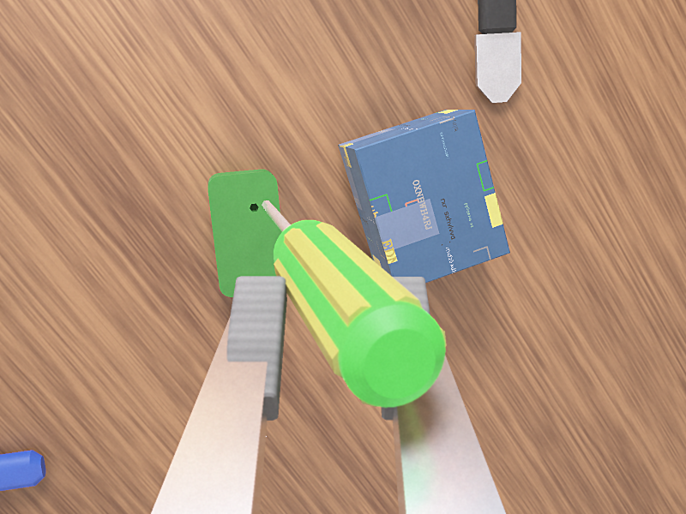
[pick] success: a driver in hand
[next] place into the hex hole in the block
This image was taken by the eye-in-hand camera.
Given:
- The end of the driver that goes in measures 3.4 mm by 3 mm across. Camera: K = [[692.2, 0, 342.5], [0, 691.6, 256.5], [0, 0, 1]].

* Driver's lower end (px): [266, 204]
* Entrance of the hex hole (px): [254, 207]
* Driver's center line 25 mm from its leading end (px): [277, 217]
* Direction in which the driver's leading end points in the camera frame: [-0.25, -0.25, 0.94]
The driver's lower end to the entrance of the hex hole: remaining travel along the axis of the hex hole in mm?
Hard to tell from nearly end-on: probably 39 to 70 mm. A side view would help.
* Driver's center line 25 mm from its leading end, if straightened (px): [272, 214]
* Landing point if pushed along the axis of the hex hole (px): [257, 190]
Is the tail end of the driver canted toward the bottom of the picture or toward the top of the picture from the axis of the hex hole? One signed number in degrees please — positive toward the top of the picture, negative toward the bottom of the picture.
-3
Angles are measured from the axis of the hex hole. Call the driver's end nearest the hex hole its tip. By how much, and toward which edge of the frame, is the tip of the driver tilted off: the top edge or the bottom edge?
3° toward the top edge
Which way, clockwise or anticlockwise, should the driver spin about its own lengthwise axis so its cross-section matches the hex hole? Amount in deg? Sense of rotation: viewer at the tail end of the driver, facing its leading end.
Can't tell exactly from this view: somewhere between 17° clockwise and 13° anticlockwise. I'd look again from closer, or from another side.
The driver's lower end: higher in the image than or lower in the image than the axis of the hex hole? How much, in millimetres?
7.5 mm higher
